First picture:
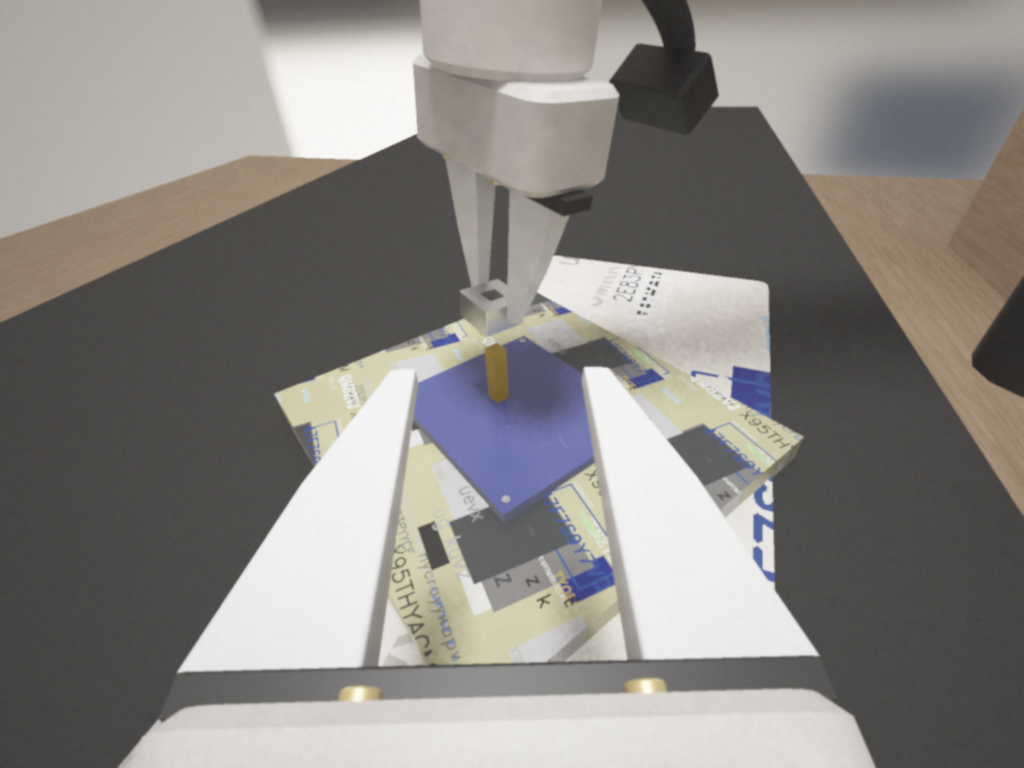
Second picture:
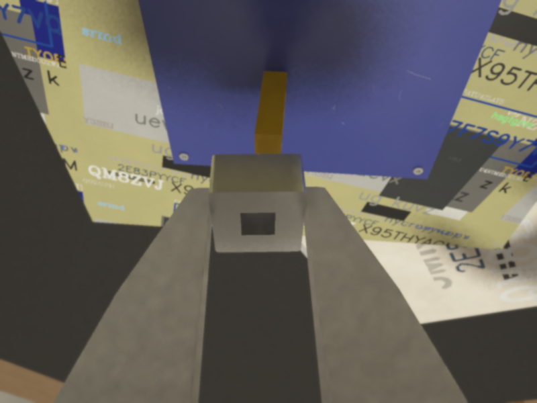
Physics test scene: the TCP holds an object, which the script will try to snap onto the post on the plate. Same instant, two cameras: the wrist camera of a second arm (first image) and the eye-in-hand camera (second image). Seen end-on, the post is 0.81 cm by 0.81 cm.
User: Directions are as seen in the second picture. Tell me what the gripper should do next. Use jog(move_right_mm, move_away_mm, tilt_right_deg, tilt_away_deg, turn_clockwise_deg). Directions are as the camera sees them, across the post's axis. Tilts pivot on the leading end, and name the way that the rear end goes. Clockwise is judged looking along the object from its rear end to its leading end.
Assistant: jog(1.5, -0.1, -6, 3, 0)
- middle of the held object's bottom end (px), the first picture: (491, 319)
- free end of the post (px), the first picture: (495, 346)
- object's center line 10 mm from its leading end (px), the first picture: (492, 302)
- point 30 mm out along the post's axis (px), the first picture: (491, 295)
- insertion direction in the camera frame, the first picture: [0.04, 0.79, 0.62]
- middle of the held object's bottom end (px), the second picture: (257, 185)
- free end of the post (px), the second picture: (267, 147)
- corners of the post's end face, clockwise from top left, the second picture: (257, 139), (277, 140), (277, 154), (257, 153)
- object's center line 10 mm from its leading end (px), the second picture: (257, 212)
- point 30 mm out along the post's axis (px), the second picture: (258, 226)
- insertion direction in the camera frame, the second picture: [0.08, -0.76, 0.65]
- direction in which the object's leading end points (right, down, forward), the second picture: [-0.03, -0.73, 0.69]
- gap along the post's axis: 15.9 mm
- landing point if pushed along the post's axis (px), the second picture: (262, 146)
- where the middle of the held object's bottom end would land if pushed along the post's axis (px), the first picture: (493, 345)
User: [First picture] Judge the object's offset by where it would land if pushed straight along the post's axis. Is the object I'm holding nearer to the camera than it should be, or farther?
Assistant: It's farther than it should be.
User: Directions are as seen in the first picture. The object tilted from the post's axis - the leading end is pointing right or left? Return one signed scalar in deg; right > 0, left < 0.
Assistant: -5.5
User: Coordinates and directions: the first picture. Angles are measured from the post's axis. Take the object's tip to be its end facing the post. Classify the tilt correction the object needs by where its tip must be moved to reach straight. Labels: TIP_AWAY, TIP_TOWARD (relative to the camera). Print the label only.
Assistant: TIP_TOWARD
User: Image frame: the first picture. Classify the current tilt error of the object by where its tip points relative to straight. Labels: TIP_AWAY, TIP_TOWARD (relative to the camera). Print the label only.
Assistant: TIP_AWAY
